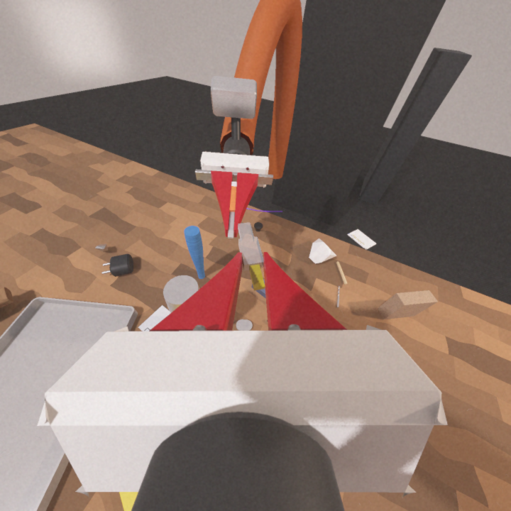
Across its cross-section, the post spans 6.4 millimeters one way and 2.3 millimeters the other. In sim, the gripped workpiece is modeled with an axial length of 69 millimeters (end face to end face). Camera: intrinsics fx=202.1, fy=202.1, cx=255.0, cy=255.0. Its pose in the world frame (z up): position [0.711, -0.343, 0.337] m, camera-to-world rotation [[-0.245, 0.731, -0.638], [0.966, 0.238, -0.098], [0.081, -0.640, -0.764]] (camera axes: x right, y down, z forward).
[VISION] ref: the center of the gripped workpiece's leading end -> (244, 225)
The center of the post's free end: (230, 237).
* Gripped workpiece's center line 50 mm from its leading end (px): (254, 268)
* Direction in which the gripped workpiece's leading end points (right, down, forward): [-0.21, -0.82, 0.53]
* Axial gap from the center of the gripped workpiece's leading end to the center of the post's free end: 2.3 mm
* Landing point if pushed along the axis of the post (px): (244, 223)
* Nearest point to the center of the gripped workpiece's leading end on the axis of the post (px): (230, 239)
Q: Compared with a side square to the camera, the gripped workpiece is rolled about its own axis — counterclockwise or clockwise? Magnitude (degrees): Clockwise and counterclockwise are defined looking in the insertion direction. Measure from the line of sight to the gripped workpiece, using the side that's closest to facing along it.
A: Hard to tell from this view: somewhere between 24° clockwise and 9° counterclockwise. A closer look or another angle would help.
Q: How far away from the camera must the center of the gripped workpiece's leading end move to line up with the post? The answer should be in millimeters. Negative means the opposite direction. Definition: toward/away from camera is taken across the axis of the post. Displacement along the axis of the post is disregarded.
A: 23.1
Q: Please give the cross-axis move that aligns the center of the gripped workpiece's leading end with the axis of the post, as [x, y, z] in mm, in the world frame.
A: [1.8, -13.8, -22.7]
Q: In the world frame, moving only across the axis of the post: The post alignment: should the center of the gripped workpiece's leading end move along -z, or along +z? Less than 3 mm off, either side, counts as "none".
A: -z
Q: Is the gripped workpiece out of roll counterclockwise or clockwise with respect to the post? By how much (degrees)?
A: Hard to tell from this view: somewhere between 18° clockwise and 15° counterclockwise. I'd look again from closer, or from another side.
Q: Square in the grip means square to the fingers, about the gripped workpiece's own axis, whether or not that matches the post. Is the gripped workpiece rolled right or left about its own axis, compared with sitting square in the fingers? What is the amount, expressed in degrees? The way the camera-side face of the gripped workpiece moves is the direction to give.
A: Hard to tell from this view: somewhere between 1° left and 32° right. A closer look or another angle would help.
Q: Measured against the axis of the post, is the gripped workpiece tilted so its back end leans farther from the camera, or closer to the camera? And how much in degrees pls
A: Farther, 1°
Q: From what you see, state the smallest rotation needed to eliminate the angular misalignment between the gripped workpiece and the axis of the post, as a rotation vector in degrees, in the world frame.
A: [-1, -1, -11]
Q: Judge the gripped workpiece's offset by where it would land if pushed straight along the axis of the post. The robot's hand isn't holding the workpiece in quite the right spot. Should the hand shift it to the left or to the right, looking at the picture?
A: It should shift it to the left.
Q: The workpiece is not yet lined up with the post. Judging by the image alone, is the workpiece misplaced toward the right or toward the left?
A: Toward the right
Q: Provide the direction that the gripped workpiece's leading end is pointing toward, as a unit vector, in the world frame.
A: [-0.89, -0.45, 0.10]
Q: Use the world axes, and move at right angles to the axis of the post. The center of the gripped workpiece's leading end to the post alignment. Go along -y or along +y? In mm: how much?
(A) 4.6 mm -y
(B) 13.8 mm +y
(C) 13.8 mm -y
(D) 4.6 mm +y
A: C
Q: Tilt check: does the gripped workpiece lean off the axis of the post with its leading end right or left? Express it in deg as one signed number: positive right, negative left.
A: -11
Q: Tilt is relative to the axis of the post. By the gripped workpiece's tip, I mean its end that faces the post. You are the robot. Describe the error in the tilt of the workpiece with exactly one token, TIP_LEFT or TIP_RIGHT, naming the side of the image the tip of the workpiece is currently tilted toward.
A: TIP_LEFT
